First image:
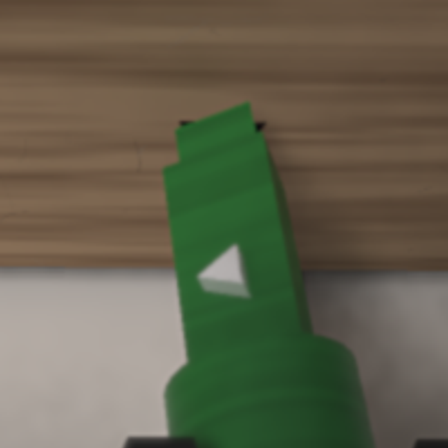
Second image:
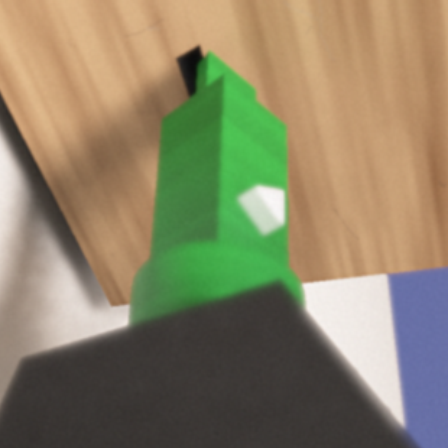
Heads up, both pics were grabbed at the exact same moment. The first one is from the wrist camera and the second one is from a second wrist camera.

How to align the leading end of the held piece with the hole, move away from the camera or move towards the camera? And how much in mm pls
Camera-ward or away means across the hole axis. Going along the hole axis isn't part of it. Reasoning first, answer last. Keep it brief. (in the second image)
The second image: tip at x=225, y=74, hole at x=196, y=79
The first image: tip at x=214, y=121, hole at x=220, y=132
Let g be the gap along the axis, d the offset away from the second image's camera, and s the offset to the right in the second image
s ≈ 2.6 mm
In the second image it looks -0.6 mm out along the axis: 0.62 g + 0.78 d - 0.02 s = -0.6
In the first image it looks -0.4 mm across the axis (right is positive): 0.83 d + 0.57 s = -0.4
Solving: g = 2.0 mm, d = -2.3 mm
So: away, 2.3 mm
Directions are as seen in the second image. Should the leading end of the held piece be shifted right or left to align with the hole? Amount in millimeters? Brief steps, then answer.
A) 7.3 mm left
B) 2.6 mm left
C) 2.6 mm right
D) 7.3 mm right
Tip at x=225, y=74, hole at x=196, y=79
Gap along the axis ≈ 1.9 mm
Pushed straight in, it lands at x=226, y=61
Its miss has a component of 27.6 px right
Scale that way ≈ 10.65 px/mm
Offset = 27.6 / 10.65 = 2.6 mm
So: B
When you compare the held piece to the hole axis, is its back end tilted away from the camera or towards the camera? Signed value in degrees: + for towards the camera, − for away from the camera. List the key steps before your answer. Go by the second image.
If it were straight, the held piece would be seen about 38° from end-on
It's seen about 39° from end-on
Its back end leans 39 - 38 = 1° away from the camera, so its tip points towards the camera
So: -1
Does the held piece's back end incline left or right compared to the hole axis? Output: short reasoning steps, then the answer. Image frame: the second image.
Tip at x=225, y=74
20 mm back along its center line: x=219, y=232
If it were straight, that would be at x=208, y=228
The difference has a component of 11.6 px right
At about 12.4 px/mm, that's 11.6 / 12.4 = 0.9 mm
Its back end leans asin(0.9 / 20) = 3° that way, so its tip points left
So: right
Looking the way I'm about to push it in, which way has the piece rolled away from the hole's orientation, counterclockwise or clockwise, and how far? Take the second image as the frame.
Counterclockwise, 27°.
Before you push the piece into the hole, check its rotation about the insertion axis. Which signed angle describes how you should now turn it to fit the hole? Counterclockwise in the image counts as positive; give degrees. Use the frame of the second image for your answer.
-27°
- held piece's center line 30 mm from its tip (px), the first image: x=264, y=421
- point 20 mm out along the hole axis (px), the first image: x=240, y=318
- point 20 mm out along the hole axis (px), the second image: x=177, y=228
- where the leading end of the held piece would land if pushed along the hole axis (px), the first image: x=212, y=105
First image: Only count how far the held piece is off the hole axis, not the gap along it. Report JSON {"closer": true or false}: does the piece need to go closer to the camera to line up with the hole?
{"closer": false}
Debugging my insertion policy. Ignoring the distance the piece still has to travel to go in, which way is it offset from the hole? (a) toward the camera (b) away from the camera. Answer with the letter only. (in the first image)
a
